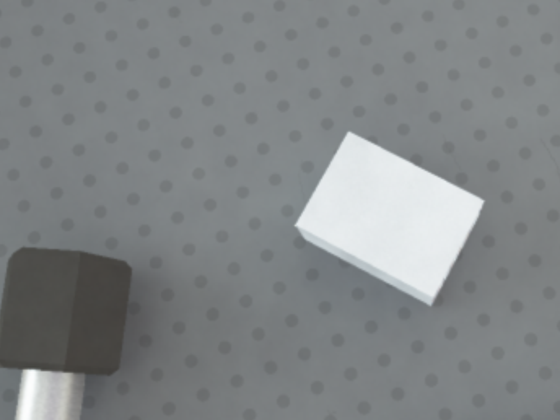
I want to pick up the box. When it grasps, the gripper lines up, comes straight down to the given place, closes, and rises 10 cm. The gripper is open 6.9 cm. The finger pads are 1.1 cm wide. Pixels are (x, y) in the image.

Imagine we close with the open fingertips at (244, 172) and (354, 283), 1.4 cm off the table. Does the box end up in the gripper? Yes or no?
No
